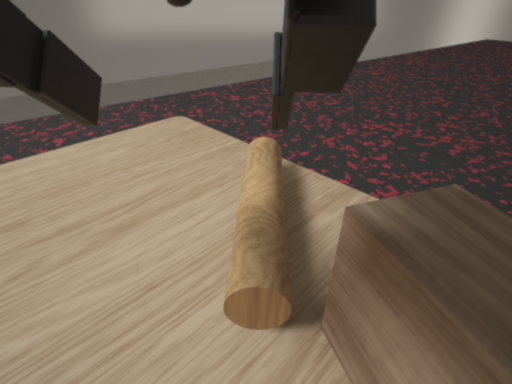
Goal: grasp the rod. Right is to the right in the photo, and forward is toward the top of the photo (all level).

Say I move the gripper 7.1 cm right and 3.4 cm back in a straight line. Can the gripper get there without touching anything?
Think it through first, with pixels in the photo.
Path of the gripper's tip: (185, 103) to (421, 142)
Height above the table: 8.9 cm to 8.9 cm
Nothing is in the way.
Answer: Yes
